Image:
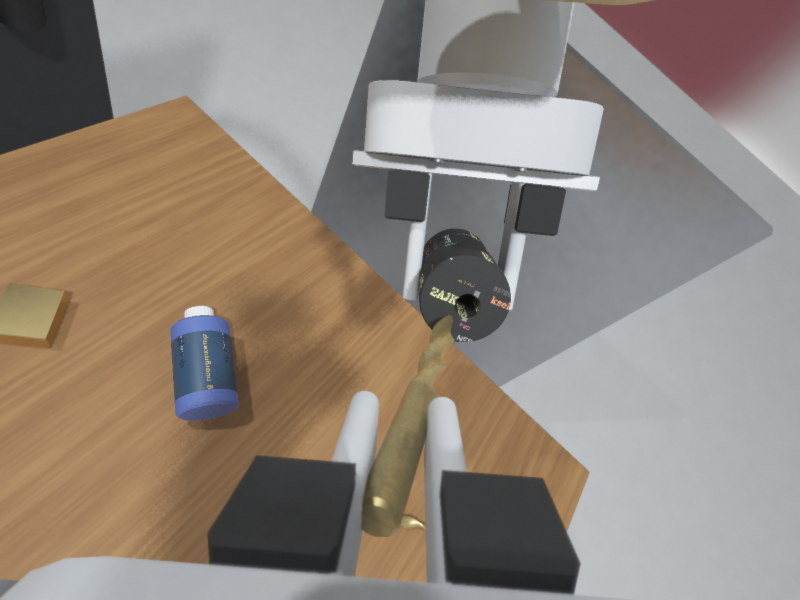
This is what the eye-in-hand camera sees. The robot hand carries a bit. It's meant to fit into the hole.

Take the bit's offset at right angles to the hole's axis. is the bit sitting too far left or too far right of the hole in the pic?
too far left
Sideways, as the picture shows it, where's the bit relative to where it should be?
Too far left
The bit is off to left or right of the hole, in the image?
Left
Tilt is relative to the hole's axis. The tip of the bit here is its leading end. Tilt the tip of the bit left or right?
Left
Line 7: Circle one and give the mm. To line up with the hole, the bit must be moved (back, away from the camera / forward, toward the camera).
Forward, toward the camera, 5.9 mm
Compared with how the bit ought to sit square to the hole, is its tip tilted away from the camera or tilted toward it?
Away from the camera
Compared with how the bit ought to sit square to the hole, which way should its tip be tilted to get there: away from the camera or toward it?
Toward it
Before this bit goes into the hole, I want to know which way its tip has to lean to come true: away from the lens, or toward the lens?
Toward the lens
